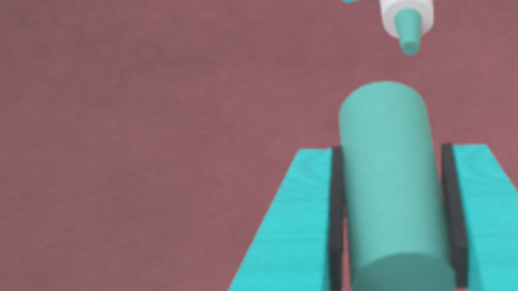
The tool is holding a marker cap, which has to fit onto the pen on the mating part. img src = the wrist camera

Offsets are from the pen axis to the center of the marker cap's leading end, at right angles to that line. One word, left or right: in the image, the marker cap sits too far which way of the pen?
left
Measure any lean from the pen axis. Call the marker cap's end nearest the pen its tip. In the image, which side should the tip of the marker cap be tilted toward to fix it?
Right
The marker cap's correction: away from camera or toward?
Away from the camera.
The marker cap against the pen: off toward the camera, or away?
toward the camera
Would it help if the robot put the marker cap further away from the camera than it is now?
Yes
